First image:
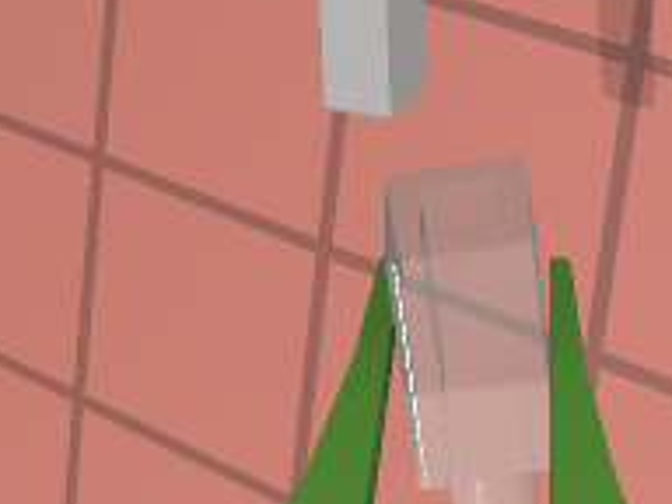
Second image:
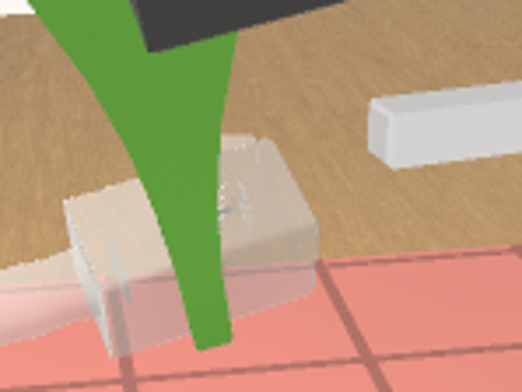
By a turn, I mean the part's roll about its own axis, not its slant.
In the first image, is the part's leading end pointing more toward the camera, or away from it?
toward

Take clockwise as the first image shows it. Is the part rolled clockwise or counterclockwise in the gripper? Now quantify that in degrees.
counterclockwise, 6°

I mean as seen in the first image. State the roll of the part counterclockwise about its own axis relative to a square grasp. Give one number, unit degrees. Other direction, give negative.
6
